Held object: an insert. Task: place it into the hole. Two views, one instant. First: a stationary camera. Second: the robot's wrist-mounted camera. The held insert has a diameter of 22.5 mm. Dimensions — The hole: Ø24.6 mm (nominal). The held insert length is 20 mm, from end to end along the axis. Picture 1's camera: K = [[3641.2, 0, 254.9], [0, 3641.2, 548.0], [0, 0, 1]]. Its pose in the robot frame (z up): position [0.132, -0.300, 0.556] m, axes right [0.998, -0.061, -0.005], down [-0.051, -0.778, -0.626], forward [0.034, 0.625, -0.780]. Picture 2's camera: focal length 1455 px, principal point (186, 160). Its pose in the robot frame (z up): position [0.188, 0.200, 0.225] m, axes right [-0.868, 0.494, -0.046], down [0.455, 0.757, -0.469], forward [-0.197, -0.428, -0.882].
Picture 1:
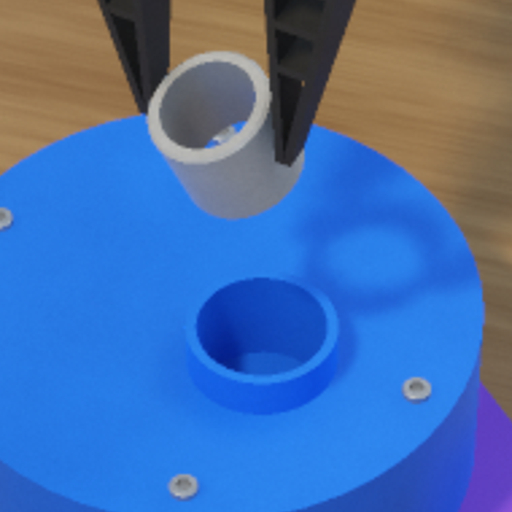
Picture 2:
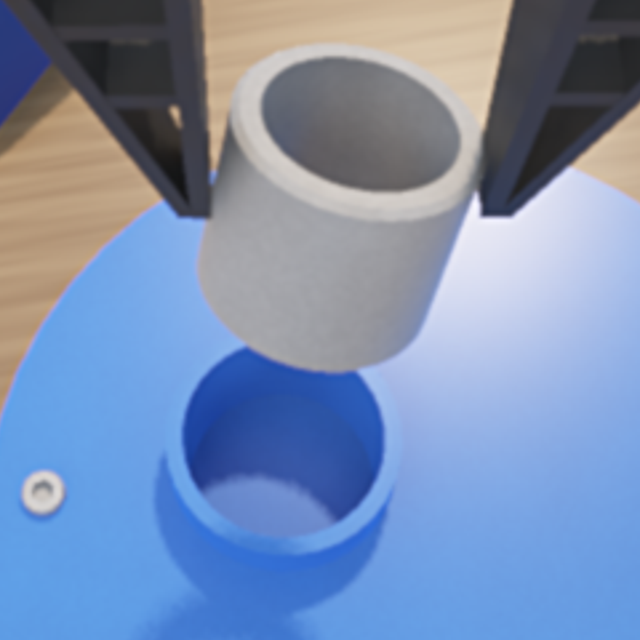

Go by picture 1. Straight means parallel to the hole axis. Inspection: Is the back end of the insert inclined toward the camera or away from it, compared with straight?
The back end is inclined 13° toward the camera.
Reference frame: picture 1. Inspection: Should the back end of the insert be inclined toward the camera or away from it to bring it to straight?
The back end should be inclined 13° away from the camera.
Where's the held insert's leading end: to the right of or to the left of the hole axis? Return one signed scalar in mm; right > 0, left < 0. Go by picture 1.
-2.9
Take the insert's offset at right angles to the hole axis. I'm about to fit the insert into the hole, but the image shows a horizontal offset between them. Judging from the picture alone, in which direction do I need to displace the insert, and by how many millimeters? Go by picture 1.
Right, 2.9 mm.
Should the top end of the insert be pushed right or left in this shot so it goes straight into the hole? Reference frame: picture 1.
Right.
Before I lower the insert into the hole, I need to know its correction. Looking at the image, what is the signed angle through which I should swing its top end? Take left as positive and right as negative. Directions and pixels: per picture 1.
-18°
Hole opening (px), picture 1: (261, 326)
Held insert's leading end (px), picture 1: (244, 163)
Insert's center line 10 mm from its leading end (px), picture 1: (226, 134)
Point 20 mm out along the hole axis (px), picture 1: (261, 252)
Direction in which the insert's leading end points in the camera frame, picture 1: [0.32, 0.42, 0.85]
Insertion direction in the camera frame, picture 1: [0.01, 0.63, 0.78]
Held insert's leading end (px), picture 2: (313, 278)
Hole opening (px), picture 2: (283, 435)
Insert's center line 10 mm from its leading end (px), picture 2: (335, 203)
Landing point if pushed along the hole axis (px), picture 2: (302, 420)
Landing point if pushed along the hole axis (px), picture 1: (246, 328)
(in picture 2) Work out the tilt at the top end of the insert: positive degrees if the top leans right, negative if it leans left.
+9°
